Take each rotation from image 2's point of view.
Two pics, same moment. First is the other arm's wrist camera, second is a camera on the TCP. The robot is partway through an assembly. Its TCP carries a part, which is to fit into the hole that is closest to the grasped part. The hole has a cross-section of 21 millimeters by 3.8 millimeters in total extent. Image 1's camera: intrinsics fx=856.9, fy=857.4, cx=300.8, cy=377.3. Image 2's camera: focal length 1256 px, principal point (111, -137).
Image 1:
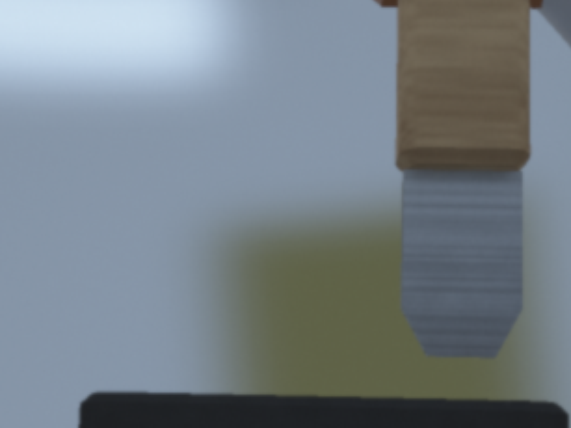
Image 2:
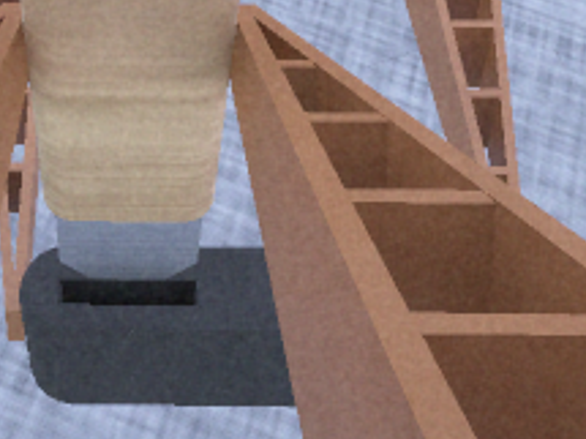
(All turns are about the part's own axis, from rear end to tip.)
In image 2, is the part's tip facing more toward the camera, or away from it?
away

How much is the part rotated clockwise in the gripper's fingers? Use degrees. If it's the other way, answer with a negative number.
0
